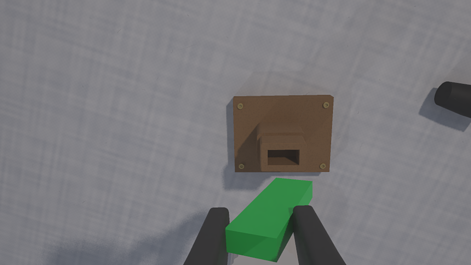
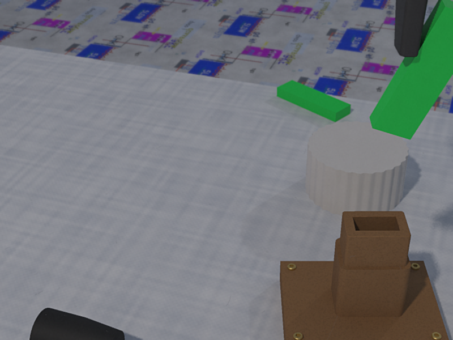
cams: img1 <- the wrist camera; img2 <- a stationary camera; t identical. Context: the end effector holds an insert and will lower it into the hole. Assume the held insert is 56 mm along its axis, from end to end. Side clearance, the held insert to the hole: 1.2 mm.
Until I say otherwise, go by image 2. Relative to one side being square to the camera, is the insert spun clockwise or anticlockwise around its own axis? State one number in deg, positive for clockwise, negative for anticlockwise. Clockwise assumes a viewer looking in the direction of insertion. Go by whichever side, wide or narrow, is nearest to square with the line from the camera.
-27
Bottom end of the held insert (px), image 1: x=293, y=187

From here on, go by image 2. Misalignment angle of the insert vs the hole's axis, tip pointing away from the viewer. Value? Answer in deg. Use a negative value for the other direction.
0

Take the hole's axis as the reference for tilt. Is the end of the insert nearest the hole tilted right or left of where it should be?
left
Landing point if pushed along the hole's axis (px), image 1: x=283, y=151
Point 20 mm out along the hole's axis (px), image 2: x=380, y=186
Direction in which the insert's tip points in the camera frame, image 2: [-0.34, 0.73, 0.60]
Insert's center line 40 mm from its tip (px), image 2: x=440, y=46

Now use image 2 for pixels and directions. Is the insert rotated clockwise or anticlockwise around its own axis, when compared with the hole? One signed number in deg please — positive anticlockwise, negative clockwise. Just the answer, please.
2
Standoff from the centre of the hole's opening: 51 mm
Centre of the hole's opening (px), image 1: x=283, y=157
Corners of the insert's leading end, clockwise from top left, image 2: x=369, y=117, x=406, y=128, x=410, y=139, x=372, y=128
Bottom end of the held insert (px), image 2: x=389, y=128
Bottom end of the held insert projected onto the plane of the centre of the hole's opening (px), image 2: x=376, y=228
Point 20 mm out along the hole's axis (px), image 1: x=286, y=169

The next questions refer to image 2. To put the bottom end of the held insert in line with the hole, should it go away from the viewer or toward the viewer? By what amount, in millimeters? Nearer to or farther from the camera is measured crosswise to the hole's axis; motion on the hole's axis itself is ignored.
Away, 4 mm

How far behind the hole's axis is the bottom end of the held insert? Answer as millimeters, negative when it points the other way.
-4
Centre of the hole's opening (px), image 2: x=376, y=223
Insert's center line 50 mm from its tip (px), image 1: x=256, y=236

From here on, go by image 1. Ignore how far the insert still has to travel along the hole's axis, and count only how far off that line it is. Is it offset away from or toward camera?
Toward

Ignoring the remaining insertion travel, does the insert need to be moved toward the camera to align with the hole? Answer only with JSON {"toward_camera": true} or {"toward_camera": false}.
{"toward_camera": false}
